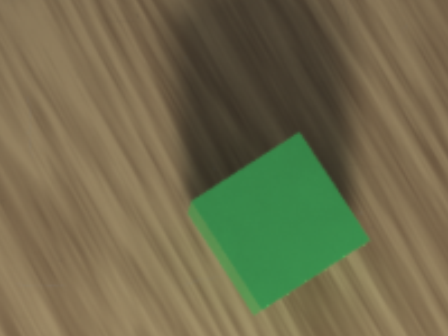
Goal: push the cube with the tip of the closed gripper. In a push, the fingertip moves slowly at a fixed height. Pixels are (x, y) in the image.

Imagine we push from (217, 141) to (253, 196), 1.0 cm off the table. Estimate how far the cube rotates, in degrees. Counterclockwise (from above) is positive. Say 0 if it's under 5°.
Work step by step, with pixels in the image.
In the image, it goes mostly down.
The center of mass is at (275, 226).
The push's line passes through the center of mass.
Pushing down, through the center of mass, slides it with almost no turn.
Answer: 0
